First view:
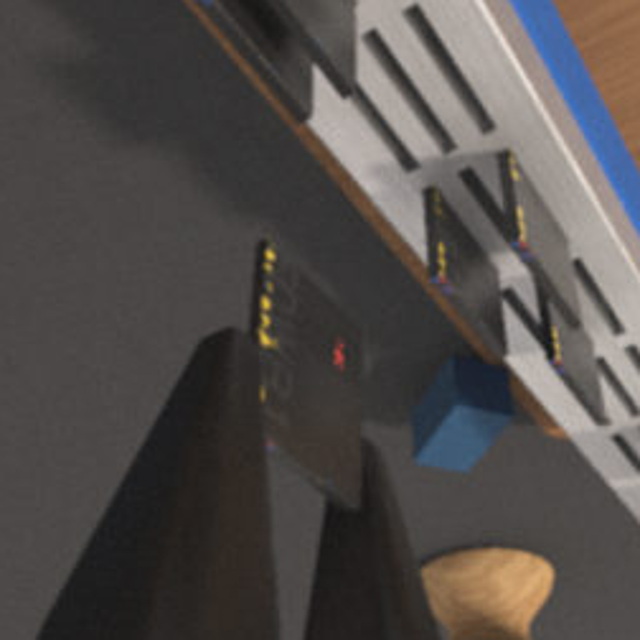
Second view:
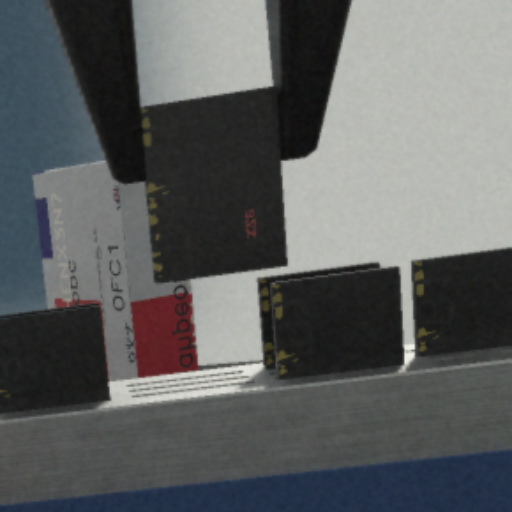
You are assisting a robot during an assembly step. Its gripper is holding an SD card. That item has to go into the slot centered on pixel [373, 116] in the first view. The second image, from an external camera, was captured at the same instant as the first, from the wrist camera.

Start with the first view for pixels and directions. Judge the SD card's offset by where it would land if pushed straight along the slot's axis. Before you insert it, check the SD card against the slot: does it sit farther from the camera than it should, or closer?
Farther
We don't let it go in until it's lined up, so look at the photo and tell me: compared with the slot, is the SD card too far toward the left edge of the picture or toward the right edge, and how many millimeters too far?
Toward the left edge, 9 mm
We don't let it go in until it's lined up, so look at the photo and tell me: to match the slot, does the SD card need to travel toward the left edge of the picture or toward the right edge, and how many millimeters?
Toward the right edge, 9 mm
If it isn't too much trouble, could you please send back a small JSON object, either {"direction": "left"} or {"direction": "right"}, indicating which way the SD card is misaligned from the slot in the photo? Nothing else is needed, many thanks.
{"direction": "left"}
